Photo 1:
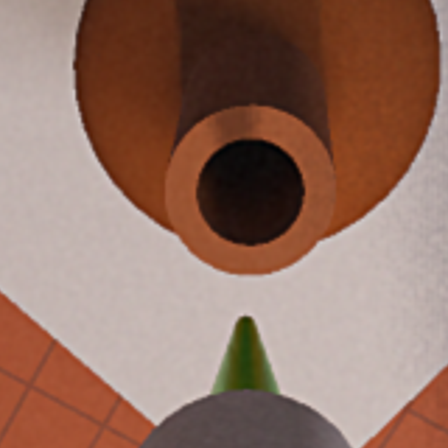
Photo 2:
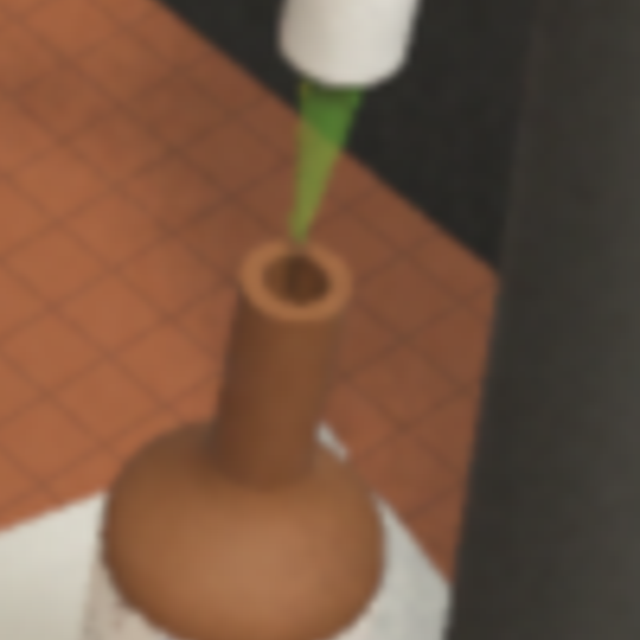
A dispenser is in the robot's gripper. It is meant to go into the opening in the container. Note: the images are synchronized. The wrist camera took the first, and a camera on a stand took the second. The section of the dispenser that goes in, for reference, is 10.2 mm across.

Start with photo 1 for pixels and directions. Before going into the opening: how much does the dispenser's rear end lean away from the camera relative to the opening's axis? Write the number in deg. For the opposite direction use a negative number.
0
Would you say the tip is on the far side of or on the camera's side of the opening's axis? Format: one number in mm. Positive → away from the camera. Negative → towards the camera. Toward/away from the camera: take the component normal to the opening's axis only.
+8
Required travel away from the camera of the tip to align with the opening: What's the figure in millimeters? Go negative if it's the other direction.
-8
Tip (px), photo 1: (245, 326)
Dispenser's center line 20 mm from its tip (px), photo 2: (318, 144)
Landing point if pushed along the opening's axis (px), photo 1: (248, 270)
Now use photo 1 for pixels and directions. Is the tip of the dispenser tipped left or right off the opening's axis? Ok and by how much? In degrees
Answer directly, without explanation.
Left, 1°
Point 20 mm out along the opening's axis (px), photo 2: (314, 192)
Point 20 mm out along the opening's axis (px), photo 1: (247, 246)
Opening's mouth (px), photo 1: (250, 192)
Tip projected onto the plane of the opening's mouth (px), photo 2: (281, 315)
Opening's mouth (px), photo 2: (296, 280)
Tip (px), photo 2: (297, 235)
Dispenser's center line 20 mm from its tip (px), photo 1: (245, 400)
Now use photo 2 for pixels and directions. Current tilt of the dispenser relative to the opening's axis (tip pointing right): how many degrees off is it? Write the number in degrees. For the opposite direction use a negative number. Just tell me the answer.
-1
